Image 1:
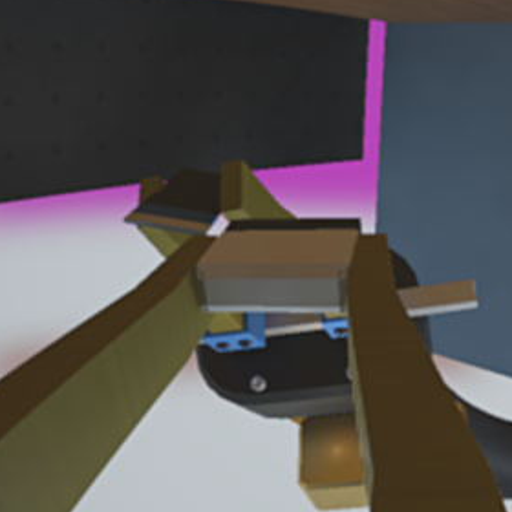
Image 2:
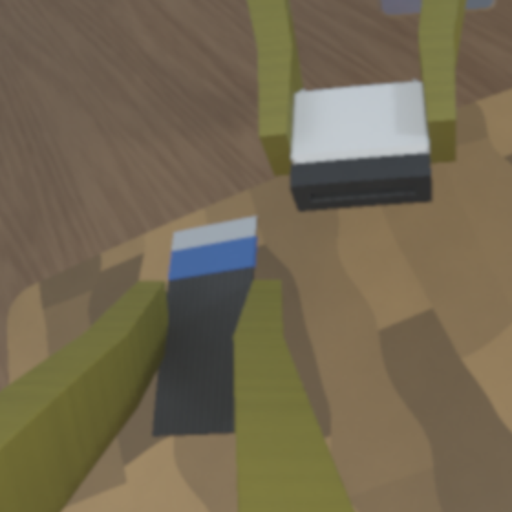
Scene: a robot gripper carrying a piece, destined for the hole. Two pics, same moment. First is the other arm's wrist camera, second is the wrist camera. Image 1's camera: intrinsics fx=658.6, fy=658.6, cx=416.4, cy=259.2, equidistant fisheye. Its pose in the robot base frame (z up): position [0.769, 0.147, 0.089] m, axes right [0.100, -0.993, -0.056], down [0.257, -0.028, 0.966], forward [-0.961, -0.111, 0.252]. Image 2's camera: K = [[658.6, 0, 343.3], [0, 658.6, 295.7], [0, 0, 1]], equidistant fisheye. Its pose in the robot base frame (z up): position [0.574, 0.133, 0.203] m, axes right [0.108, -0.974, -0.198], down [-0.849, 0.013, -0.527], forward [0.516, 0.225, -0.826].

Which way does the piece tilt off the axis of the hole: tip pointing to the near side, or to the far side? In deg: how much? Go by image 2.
near side, 1°
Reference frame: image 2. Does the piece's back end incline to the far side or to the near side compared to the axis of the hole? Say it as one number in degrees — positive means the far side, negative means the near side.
1
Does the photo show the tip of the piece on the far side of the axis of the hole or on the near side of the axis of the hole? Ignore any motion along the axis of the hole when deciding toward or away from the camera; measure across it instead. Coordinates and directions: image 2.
far side
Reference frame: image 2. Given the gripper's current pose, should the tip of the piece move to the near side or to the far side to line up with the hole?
near side
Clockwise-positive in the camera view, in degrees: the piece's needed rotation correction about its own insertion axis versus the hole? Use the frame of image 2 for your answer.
11°
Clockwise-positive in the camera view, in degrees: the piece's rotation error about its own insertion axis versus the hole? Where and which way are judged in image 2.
-11°
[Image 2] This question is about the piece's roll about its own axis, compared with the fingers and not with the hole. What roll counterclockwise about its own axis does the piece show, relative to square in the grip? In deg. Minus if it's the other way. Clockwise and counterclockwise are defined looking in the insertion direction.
19
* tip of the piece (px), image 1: (163, 227)
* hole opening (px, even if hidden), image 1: (296, 239)
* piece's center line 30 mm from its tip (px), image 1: (205, 183)
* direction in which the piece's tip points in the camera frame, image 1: [0.02, 0.39, -0.92]
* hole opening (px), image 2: (362, 194)
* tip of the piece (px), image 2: (215, 225)
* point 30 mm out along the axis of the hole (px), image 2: (365, 354)
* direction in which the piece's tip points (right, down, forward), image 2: [0.00, -0.91, 0.41]
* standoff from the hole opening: 2.8 mm
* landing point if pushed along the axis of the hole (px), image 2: (216, 212)
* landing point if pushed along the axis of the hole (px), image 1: (158, 232)
